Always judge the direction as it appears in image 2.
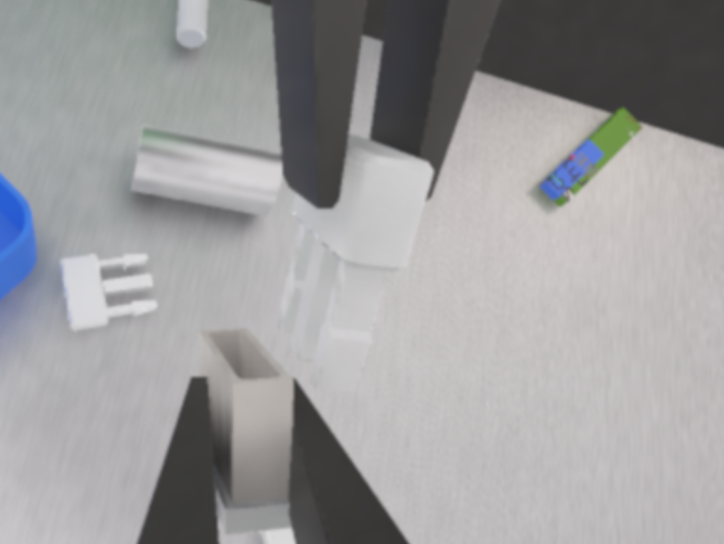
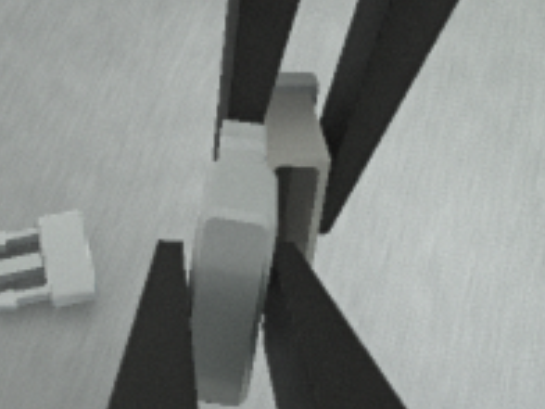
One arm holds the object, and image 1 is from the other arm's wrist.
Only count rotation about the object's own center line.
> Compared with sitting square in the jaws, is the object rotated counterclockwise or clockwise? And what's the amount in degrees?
clockwise, 4.9°

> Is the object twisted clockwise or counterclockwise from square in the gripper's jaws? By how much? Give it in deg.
clockwise, 4.9°
